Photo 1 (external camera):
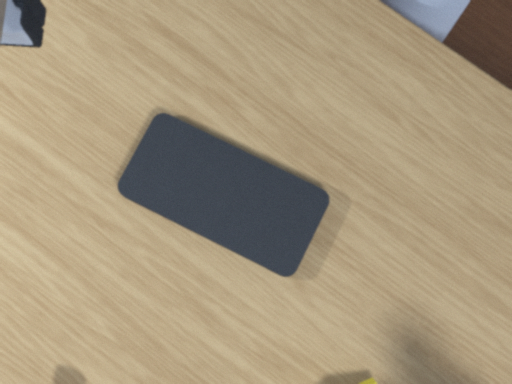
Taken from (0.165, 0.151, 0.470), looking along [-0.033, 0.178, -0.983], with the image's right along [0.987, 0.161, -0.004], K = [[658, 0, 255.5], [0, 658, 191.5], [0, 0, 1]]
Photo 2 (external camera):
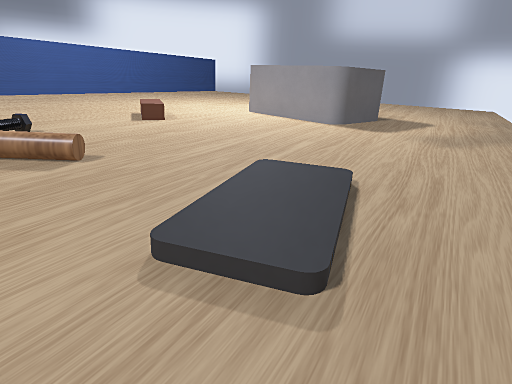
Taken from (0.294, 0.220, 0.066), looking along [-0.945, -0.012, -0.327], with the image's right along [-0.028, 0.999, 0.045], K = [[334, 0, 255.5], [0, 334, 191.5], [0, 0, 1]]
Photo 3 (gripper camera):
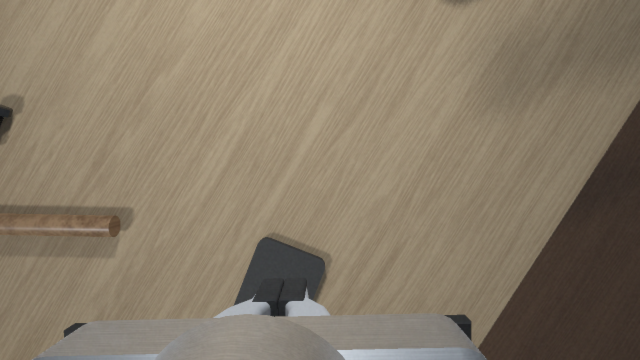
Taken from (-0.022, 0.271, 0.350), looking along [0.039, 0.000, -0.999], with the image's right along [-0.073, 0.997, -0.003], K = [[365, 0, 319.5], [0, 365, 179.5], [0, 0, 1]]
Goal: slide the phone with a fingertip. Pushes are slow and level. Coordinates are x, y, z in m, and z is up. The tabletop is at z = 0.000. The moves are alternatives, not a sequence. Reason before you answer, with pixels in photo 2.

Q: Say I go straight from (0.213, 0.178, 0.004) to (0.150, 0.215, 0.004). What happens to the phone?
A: Center of mass: (279, 200)
Path: (110, 296) to (248, 216)
Looking along the push, its line passes 0.001 m left of the center of mass.
That leaves almost no lever to turn it.
Answer: It slides along with almost no turn.

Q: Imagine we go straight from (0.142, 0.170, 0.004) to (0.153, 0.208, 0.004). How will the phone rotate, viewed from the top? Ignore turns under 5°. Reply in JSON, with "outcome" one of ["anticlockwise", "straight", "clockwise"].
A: Center of mass: (279, 200)
Path: (158, 205) to (232, 218)
Looking along the push, its line passes 0.033 m right of the center of mass.
Pushing on the right turns it counterclockwise.
Answer: {"outcome": "anticlockwise"}

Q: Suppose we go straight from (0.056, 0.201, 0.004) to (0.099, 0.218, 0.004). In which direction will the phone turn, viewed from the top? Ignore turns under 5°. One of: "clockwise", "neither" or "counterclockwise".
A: Center of mass: (279, 200)
Path: (235, 165) to (256, 183)
Looking along the push, its line passes 0.002 m right of the center of mass.
The fingertip meets that side 51° from head-on, so it slides along it, and the force ends up left of the center of mass.
That turns it clockwise.
Answer: clockwise

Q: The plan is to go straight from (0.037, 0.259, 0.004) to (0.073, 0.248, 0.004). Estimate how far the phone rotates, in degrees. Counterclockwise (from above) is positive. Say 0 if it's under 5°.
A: Center of mass: (279, 200)
Path: (310, 163) to (300, 174)
The line of the push goes through the center of mass.
That leaves almost no lever to turn it.
Answer: 0

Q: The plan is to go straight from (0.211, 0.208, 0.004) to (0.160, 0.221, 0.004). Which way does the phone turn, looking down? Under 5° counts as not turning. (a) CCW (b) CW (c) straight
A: Center of mass: (279, 200)
Path: (213, 297) to (261, 226)
The line of the push goes through the center of mass.
That leaves almost no lever to turn it.
Answer: c
